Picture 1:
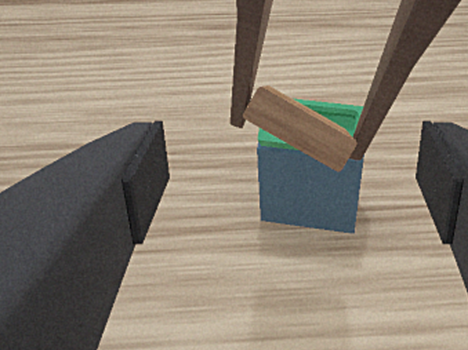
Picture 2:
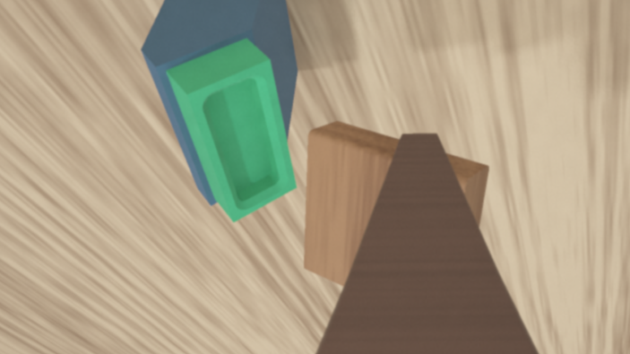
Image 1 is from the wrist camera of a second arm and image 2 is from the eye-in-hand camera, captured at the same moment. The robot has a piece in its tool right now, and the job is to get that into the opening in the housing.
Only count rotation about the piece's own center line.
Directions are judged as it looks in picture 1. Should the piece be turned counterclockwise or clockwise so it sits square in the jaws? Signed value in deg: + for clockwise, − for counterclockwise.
-14
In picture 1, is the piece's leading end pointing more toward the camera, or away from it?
Away
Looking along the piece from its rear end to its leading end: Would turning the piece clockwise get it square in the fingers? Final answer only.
No
